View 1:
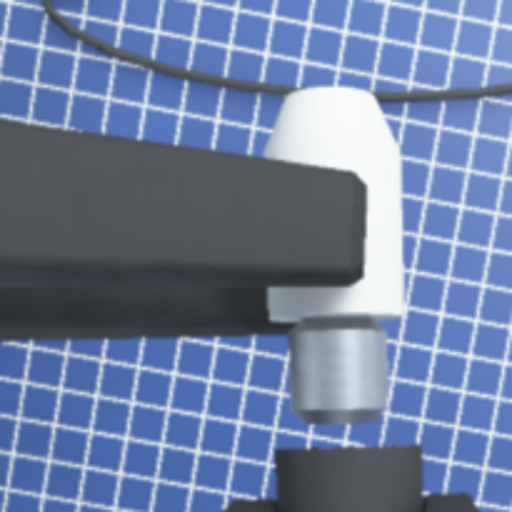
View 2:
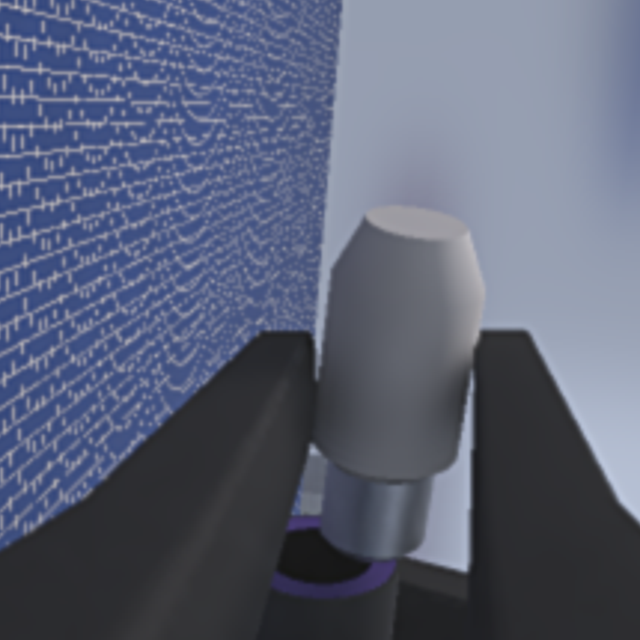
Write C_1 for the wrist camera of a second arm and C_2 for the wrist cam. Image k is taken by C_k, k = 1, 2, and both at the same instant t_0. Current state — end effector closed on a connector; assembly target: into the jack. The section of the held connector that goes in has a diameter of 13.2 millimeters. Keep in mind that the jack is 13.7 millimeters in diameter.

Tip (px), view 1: (340, 423)
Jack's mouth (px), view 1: (348, 446)
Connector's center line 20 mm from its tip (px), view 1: (335, 272)
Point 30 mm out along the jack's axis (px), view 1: (340, 229)
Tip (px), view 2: (370, 543)
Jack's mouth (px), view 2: (318, 555)
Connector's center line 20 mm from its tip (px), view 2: (391, 398)
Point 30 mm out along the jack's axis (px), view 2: (337, 336)
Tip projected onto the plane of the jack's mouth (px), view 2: (368, 564)
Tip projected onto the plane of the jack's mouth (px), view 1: (340, 447)
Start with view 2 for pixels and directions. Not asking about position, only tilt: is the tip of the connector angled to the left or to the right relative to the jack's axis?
Left
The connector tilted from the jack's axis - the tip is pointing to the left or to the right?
Left
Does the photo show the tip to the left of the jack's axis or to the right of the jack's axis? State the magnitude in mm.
6.3 mm right
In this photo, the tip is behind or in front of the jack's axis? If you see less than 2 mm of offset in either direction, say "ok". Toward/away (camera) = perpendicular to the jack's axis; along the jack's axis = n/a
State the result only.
ok
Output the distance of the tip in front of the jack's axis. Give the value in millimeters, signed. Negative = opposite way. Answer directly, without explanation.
1.2
